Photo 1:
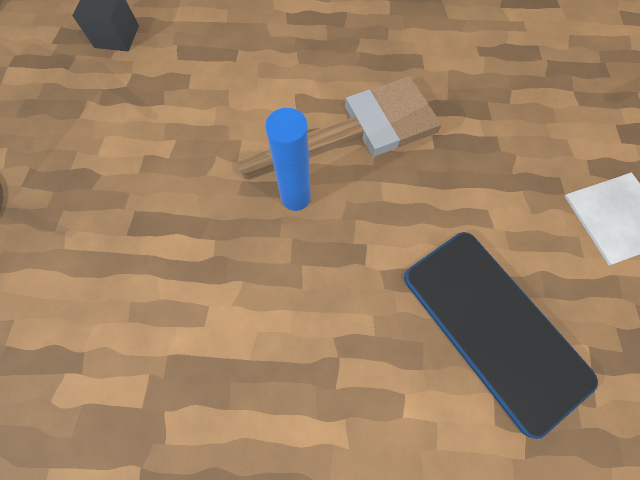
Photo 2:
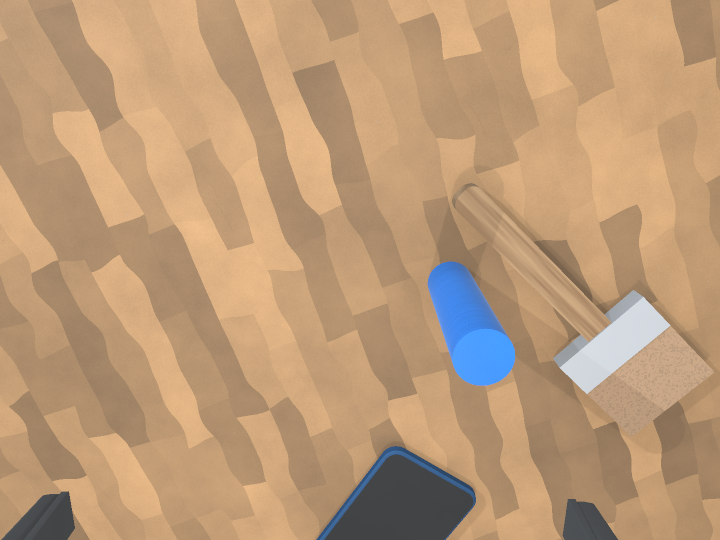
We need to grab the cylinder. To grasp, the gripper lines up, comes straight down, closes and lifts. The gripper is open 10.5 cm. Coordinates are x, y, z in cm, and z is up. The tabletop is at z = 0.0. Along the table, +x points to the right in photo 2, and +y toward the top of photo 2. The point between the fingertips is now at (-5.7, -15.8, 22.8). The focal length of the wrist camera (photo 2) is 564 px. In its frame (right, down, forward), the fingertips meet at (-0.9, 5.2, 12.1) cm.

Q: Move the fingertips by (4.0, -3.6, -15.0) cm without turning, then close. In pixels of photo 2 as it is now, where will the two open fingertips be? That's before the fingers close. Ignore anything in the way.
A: (318, 356) and (535, 359)

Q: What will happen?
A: A finger catches its edge, and pushes it aside.

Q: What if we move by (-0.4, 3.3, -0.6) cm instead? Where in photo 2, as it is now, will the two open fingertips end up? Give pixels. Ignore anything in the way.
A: (43, 356) and (553, 363)

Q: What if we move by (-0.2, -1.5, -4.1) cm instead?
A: (143, 455) and (505, 460)

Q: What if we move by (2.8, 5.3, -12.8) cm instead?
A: (281, 177) and (542, 180)

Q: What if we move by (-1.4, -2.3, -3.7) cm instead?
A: (101, 483) and (465, 488)
